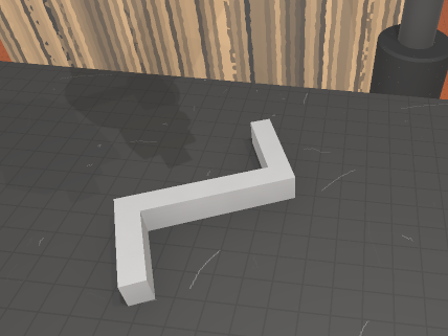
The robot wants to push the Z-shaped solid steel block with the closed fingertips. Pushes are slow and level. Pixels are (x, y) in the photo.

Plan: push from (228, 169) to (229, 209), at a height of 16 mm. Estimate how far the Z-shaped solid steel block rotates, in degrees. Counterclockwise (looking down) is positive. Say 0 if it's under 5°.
-16
